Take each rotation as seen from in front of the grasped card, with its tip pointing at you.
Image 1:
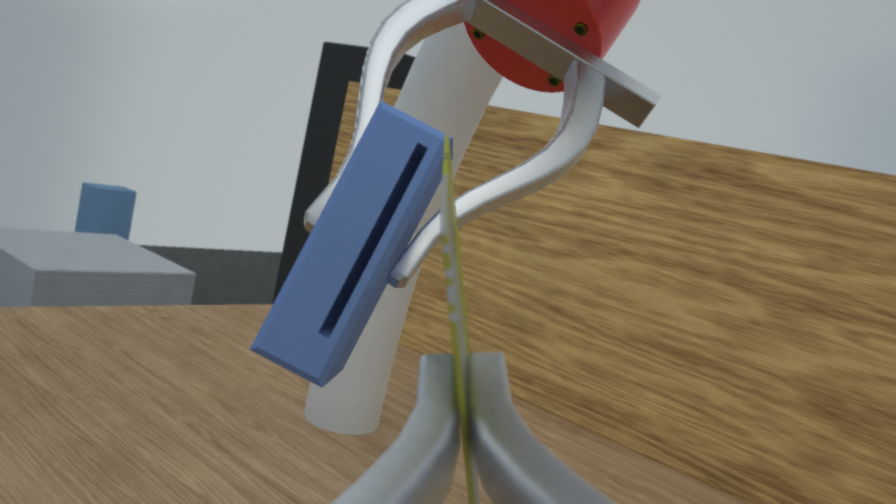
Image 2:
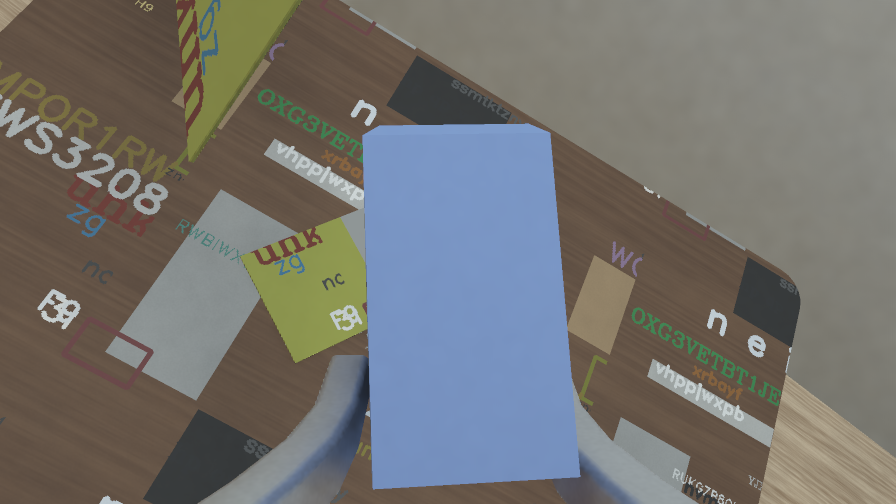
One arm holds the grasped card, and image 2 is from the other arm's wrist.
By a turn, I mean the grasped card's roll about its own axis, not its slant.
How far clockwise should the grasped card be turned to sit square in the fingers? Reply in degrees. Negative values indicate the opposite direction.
-4
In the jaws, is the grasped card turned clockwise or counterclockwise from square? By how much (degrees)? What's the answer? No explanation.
Clockwise, 4 deg
